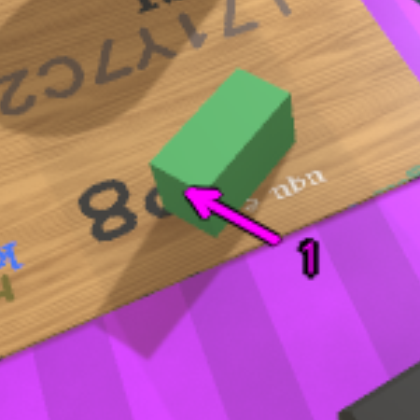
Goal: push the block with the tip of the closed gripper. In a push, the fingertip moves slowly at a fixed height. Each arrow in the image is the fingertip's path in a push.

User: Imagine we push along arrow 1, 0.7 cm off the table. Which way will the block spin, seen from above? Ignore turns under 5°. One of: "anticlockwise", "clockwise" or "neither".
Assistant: clockwise
